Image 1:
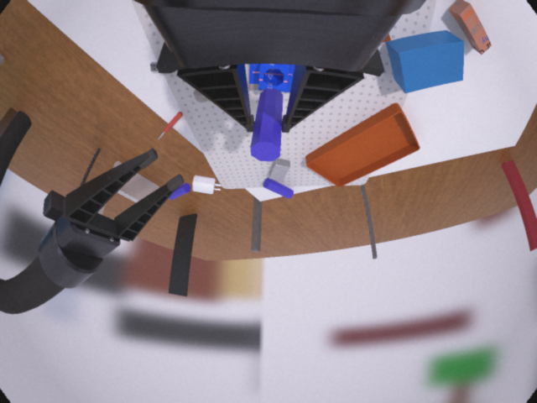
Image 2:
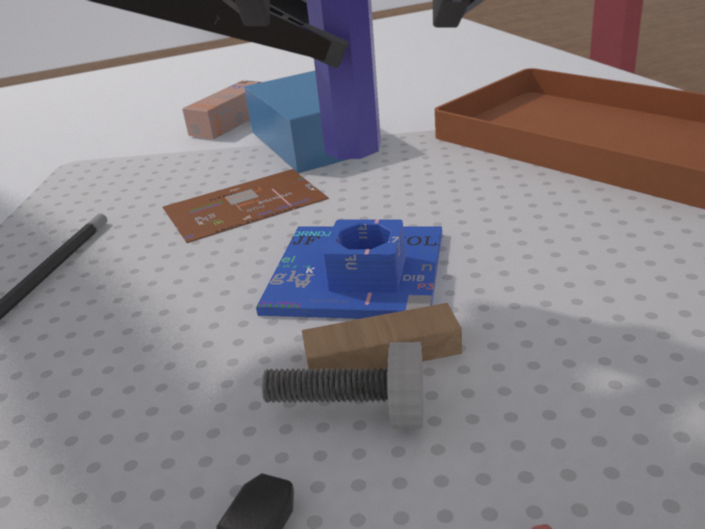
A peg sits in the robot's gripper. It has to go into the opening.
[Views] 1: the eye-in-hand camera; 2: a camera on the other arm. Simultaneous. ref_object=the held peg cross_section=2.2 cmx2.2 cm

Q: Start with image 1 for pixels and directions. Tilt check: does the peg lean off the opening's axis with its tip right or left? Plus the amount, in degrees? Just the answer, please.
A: 3° right
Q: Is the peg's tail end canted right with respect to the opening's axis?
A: no
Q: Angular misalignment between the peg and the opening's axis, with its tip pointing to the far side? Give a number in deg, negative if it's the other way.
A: -1
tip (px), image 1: [271, 97]
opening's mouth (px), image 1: [273, 78]
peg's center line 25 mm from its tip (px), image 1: [269, 113]
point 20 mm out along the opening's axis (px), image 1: [273, 86]
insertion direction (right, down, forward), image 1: [0.02, -0.89, 0.45]
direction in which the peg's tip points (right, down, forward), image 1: [0.07, -0.90, 0.44]
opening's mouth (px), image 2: [363, 235]
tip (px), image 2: [353, 147]
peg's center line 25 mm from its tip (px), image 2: [347, 88]
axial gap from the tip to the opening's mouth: 42.6 mm
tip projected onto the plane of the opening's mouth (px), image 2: [362, 238]
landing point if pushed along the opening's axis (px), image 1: [271, 77]
